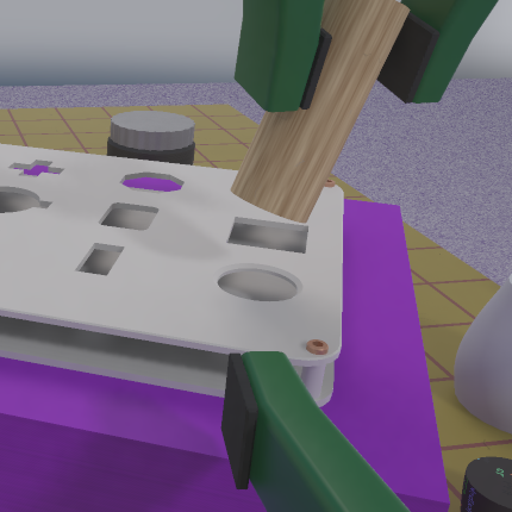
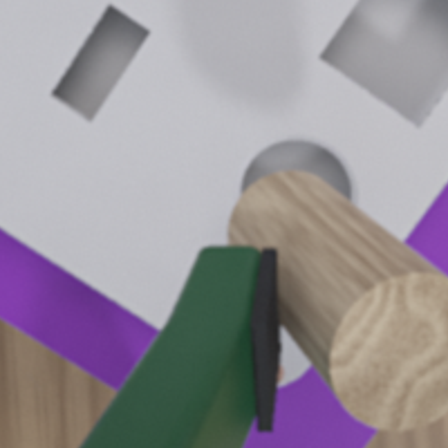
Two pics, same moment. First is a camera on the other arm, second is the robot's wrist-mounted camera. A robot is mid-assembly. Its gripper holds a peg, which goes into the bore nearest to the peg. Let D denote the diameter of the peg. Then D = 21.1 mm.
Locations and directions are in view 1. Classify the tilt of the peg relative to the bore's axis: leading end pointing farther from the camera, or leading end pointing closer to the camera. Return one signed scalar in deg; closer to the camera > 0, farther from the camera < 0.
12
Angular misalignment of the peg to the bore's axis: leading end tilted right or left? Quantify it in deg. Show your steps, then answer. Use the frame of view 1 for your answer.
Leading end at [268, 205]
50 mm back along its center line: [357, 15]
If it were straight, that would be at [296, 2]
The difference has a component of 64.2 px right
At about 4.4 px/mm, that's 64.2 / 4.4 = 14.6 mm
Its rear end leans asin(14.6 / 50) = 17° that way, so its leading end points left
Final answer: 17° left
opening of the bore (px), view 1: [257, 281]
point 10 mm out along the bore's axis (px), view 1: [262, 247]
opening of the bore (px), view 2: [295, 195]
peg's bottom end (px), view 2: [287, 230]
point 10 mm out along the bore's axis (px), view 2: [292, 210]
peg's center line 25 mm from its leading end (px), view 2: [334, 277]
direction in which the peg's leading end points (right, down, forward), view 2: [-0.35, -0.22, 0.91]
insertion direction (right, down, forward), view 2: [0.00, -0.23, 0.97]
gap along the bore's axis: 21.7 mm
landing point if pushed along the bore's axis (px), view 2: [295, 195]
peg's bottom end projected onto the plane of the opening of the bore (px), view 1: [257, 281]
